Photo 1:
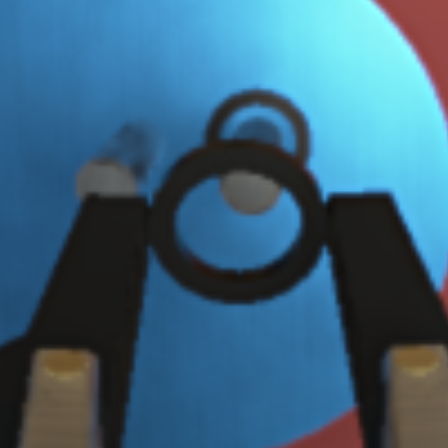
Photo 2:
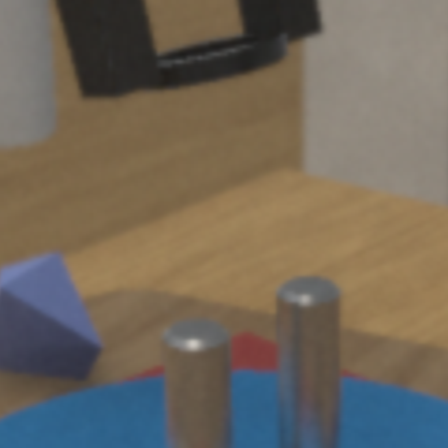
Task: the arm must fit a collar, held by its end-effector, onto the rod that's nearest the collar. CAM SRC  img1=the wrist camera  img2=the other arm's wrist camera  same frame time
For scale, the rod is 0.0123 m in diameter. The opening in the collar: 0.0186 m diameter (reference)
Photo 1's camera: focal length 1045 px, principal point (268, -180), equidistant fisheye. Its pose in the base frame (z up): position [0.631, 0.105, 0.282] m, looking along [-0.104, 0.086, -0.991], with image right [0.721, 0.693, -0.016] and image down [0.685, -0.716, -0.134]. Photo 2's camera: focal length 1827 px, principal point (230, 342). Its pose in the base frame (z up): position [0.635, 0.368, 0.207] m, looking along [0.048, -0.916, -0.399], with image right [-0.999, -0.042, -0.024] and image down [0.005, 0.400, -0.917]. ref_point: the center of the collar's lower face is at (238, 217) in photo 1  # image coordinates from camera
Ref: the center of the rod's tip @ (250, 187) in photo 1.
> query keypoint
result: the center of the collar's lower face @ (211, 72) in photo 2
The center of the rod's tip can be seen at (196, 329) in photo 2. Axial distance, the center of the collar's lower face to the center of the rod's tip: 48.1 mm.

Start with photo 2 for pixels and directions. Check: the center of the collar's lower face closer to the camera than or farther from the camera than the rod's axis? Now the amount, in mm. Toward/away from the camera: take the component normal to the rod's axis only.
4.3 mm closer
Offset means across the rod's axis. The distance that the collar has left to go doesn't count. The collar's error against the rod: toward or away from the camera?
Toward
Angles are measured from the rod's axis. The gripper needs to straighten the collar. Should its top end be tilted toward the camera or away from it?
toward
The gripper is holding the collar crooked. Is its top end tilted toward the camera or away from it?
away
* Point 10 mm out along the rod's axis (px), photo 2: (194, 277)
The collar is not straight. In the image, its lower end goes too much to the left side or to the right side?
right
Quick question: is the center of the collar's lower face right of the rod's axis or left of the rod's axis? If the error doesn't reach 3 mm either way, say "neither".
Right
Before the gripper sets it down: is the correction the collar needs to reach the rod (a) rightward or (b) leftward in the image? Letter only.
b
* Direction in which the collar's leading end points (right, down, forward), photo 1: [-0.03, -0.09, 1.00]
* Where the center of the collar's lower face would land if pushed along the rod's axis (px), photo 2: (218, 337)
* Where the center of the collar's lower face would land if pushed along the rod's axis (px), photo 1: (249, 158)
